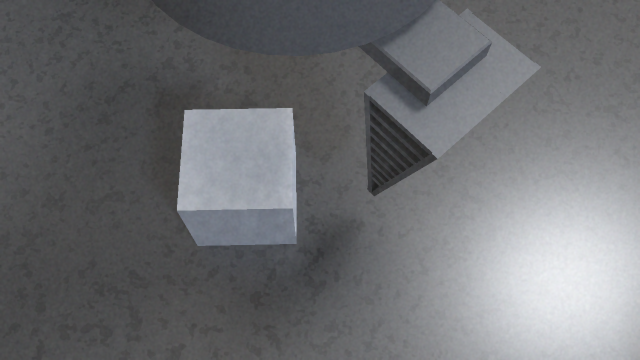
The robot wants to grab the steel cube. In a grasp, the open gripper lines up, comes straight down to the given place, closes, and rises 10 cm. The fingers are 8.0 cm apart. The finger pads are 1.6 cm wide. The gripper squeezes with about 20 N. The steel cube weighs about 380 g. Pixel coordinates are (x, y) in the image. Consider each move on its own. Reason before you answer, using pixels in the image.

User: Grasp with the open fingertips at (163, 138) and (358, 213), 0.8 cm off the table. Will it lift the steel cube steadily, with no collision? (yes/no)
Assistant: Way in: clear.
The fingers overlap it by 2.8 cm from their tips.
Width at the pads: 4.3 cm
Once gripped, the pads press on it about 10° from head-on.
Weight: about 380 g
Center of mass: (243, 179), 0.9 cm horizontally from the middle of where it's gripped
The pads can hold that.
Answer: yes

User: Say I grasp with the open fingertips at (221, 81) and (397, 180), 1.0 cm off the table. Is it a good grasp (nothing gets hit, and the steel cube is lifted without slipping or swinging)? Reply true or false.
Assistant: Way in: clear.
The fingers overlap it by 2.6 cm from their tips.
They meet a corner or a slope.
That's too steep for friction to hold.
Answer: false

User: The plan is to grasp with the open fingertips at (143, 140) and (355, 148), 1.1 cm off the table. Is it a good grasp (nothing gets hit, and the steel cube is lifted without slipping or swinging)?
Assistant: Way in: clear.
The fingers overlap it by 2.5 cm from their tips.
Width at the pads: 3.6 cm
Once gripped, the pads press on it head-on.
Weight: about 380 g
Center of mass: (243, 179), 1.6 cm horizontally from the middle of where it's gripped
The pads can hold that.
Answer: Yes

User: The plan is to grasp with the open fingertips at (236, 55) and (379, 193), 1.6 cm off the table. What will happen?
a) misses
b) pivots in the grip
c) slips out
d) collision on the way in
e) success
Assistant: Way in: clear.
The fingers overlap it by 2.1 cm from their tips.
They meet a corner or a slope.
That's too steep for friction to hold.
Answer: c

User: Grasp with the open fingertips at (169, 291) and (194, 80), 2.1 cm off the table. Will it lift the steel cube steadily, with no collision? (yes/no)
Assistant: Way in: clear.
The fingers overlap it by 1.5 cm from their tips.
Width at the pads: 3.6 cm
Once gripped, the pads press on it head-on.
Weight: about 380 g
Center of mass: (243, 179), 1.7 cm horizontally from the middle of where it's gripped
The pads can hold that.
Answer: yes

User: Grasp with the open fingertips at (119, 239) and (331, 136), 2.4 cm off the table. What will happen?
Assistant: Way in: clear.
The fingers overlap it by 1.2 cm from their tips.
Width at the pads: 4.6 cm
Once gripped, the pads press on it about 5° from head-on.
Weight: about 380 g
Center of mass: (243, 179), 0.4 cm horizontally from the middle of where it's gripped
The pads can hold that.
Answer: It's held firmly, and lifts cleanly.
